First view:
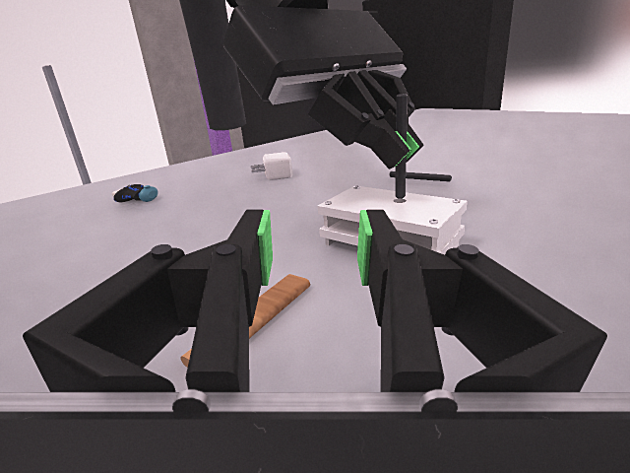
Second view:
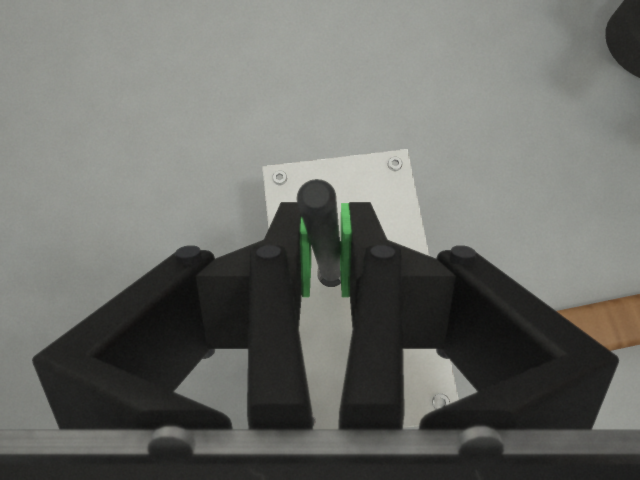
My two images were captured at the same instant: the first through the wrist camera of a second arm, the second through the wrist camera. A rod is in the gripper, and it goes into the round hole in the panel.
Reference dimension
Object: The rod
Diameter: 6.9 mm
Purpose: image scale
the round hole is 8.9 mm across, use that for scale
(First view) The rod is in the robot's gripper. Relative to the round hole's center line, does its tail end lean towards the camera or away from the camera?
Away

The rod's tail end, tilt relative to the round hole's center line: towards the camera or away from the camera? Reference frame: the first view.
Away

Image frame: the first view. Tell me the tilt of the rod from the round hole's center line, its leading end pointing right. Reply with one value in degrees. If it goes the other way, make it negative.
0

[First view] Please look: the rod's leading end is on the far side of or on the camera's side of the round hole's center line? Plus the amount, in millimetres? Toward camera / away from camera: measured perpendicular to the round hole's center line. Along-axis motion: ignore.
0.2 mm to the camera's side

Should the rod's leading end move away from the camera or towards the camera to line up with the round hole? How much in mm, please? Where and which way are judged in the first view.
0.2 mm away
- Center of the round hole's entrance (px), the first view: (399, 200)
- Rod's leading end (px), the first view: (400, 197)
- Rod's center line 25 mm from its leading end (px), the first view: (400, 161)
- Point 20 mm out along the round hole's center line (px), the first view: (400, 172)
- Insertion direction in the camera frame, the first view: [0.08, 0.91, 0.41]
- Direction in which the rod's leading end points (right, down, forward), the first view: [0.07, 0.93, 0.36]
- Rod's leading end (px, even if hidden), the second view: (331, 270)
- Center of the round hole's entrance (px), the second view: (331, 273)
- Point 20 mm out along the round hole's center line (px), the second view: (332, 257)
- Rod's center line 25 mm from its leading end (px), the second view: (327, 251)
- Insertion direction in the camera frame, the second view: [0.00, 0.29, 0.96]
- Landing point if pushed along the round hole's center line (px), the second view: (331, 272)
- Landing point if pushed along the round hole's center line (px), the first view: (400, 200)
